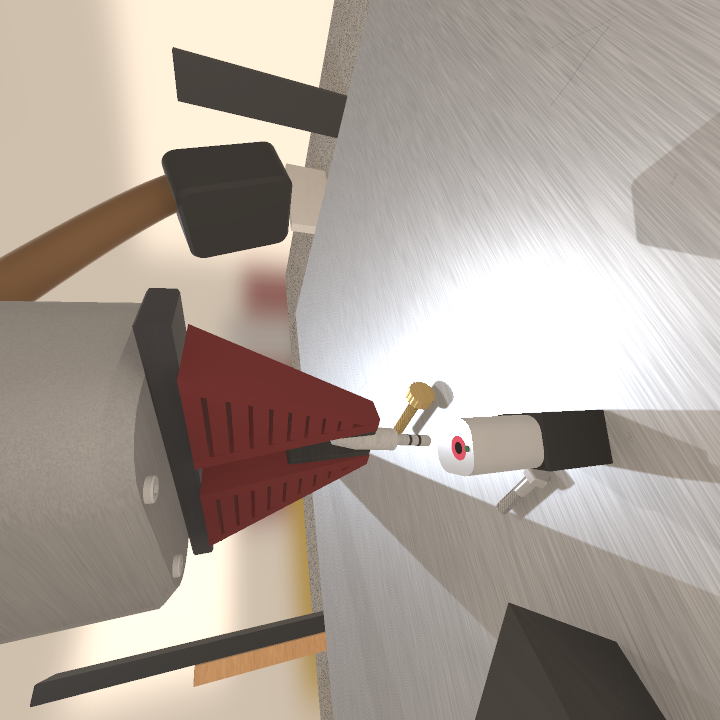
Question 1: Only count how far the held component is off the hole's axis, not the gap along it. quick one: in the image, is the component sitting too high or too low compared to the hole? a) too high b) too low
a
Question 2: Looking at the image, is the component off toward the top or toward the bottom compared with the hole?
It's off toward the top of the image.
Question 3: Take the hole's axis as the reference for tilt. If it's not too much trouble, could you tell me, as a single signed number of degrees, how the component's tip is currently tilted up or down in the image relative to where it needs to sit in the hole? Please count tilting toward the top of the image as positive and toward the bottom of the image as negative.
-5°
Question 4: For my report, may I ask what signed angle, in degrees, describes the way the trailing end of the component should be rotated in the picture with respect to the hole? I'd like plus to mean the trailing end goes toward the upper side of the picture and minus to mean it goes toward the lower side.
-5°
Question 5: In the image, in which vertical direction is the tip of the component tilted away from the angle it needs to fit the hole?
Down
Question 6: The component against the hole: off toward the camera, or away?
away
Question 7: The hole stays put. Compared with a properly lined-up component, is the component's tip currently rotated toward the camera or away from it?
The tip is rotated 7° away from the camera.
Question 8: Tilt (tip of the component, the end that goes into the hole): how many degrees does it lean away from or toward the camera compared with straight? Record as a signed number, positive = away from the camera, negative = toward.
7°
